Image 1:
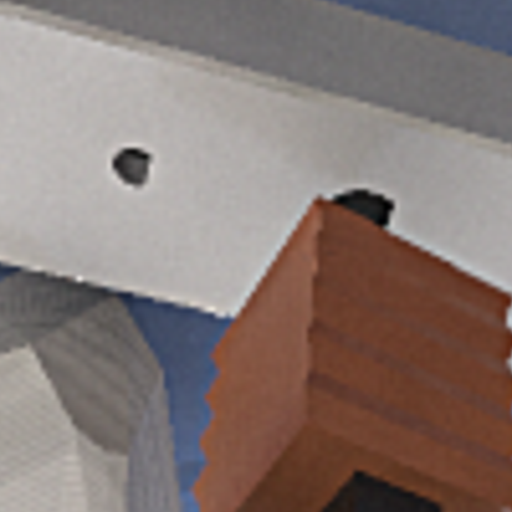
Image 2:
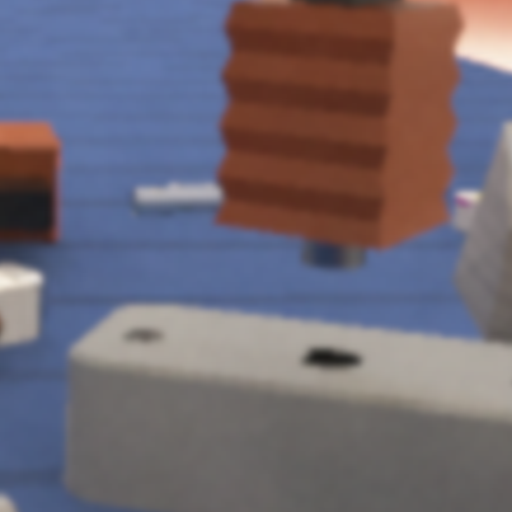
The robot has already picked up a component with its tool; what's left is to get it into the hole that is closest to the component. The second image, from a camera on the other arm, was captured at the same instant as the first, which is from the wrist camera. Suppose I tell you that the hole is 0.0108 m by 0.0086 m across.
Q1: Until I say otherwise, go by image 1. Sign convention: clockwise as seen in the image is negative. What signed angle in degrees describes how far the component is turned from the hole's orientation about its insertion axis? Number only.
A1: -14.6

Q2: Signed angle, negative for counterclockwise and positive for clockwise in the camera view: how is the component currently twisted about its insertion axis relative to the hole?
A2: 14.6°

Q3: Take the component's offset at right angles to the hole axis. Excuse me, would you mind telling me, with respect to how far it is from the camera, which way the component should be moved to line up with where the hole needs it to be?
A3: Farther from the camera

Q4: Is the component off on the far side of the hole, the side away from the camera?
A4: No
